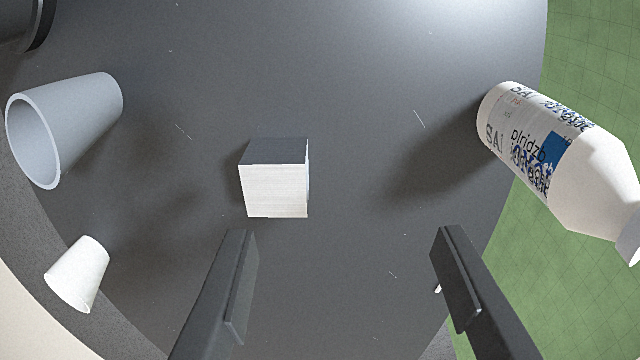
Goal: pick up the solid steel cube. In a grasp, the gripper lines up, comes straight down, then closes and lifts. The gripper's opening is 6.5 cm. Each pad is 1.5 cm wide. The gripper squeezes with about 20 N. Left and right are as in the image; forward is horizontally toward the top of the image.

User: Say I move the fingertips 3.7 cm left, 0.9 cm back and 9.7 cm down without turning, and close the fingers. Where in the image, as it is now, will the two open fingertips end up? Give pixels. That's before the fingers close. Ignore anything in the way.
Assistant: (233, 148) and (327, 146)

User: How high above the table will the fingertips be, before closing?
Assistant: 1.2 cm

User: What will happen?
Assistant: It's held firmly, and lifts cleanly.

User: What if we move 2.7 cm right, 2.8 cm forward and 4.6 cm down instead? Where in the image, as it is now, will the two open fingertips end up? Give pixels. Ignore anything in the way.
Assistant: (329, 122) and (461, 127)

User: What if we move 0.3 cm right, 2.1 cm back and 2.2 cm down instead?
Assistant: (278, 241) and (413, 238)

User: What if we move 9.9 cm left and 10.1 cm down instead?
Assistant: (158, 139) and (236, 134)

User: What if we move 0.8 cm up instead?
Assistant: (253, 261) and (440, 256)
